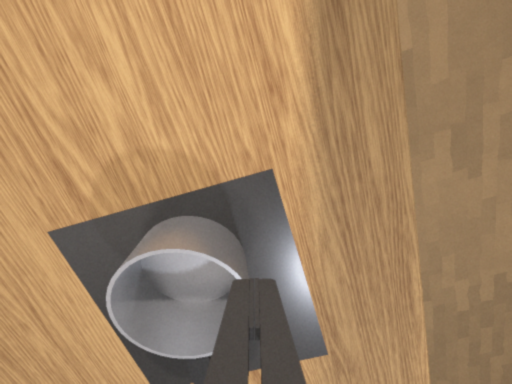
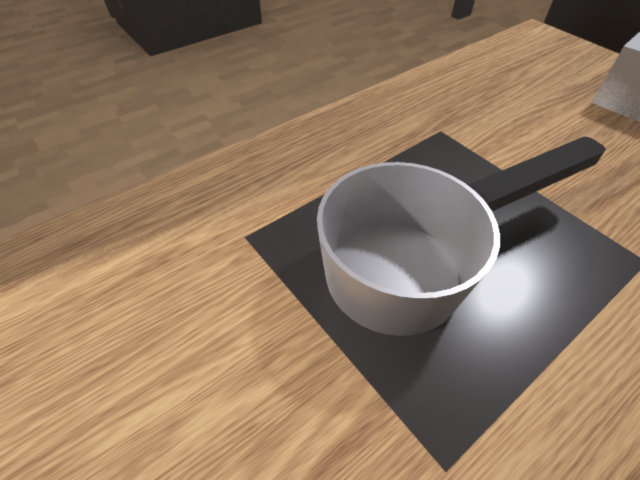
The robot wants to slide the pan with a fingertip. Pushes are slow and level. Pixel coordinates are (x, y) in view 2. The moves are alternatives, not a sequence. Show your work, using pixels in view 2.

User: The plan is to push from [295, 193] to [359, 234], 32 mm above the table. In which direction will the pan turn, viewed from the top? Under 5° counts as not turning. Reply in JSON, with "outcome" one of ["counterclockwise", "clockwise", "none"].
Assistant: Center of mass: [409, 249]
Looking along the push, its line passes 19 mm right of the center of mass.
Pushing on the right turns it counterclockwise.
Answer: {"outcome": "counterclockwise"}

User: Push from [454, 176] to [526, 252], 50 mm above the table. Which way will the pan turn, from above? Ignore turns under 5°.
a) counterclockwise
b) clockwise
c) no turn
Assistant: Center of mass: [409, 249]
Looking along the push, its line passes 59 mm left of the center of mass.
Pushing on the left turns it clockwise.
Answer: b

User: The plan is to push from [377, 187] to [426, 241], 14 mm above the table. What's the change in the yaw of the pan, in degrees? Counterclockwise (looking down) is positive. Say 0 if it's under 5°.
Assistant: Center of mass: [409, 249]
Looking along the push, its line passes 25 mm left of the center of mass.
Pushing on the left turns it clockwise.
Answer: -20

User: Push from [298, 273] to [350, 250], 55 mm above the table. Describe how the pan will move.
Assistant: Center of mass: [409, 249]
Looking along the push, its line passes 1 mm left of the center of mass.
That leaves almost no lever to turn it.
Answer: It slides along with almost no turn.

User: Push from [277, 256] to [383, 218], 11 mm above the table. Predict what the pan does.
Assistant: Center of mass: [409, 249]
Looking along the push, its line passes 47 mm left of the center of mass.
Pushing on the left turns it clockwise.
Answer: It slides, and turns clockwise by about 40° (seen from above).
